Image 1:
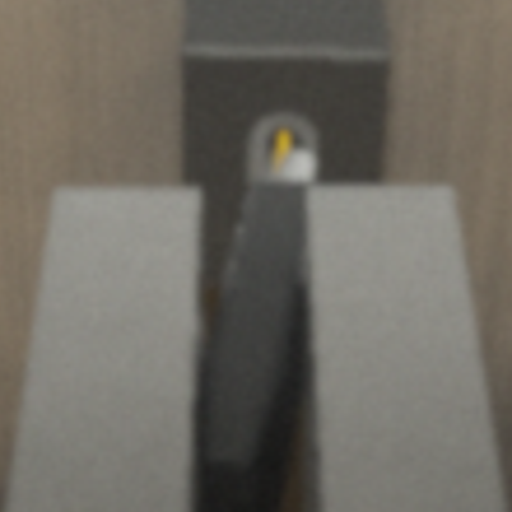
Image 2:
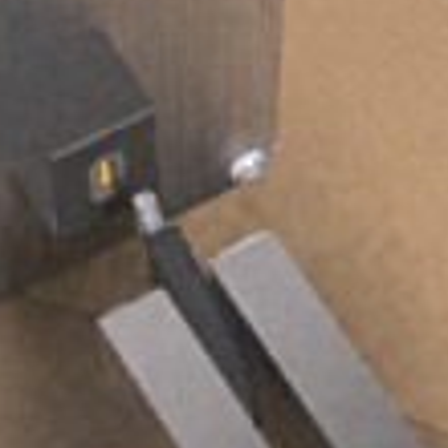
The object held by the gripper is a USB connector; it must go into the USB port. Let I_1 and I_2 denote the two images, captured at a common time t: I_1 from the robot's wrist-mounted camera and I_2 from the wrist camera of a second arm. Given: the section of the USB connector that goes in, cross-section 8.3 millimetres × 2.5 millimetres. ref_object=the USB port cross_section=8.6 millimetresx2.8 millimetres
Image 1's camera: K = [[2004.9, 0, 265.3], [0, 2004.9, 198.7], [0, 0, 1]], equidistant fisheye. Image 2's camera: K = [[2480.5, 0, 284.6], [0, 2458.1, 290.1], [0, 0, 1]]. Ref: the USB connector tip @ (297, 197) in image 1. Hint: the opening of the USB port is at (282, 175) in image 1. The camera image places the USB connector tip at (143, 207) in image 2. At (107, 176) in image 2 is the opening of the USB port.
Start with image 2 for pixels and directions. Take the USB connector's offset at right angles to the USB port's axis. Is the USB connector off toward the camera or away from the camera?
toward the camera
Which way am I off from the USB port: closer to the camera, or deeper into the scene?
Closer to the camera.
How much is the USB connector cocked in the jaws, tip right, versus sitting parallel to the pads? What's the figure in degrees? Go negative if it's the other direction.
8
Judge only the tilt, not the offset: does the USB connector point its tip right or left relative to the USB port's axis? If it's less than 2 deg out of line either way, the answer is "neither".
right
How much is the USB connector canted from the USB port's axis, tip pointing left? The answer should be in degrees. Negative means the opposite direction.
-8
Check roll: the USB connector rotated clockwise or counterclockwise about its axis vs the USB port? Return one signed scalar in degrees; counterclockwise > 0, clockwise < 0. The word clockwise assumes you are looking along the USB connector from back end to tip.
2
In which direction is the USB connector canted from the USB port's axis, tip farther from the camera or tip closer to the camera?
farther
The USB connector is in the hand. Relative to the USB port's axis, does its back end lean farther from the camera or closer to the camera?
closer
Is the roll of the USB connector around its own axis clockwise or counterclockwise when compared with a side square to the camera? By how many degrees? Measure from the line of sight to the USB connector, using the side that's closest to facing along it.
Hard to tell from this view: probably between 22 deg clockwise and 8 deg counterclockwise. A closer look or another angle would help.
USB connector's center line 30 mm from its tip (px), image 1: (240, 449)
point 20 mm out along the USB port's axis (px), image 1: (286, 321)
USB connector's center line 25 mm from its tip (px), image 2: (215, 361)
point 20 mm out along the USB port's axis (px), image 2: (181, 287)
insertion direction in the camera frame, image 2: [-0.52, -0.75, 0.41]
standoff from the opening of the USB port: 8.4 mm
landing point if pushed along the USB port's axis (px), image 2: (112, 161)
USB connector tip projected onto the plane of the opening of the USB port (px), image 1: (295, 141)
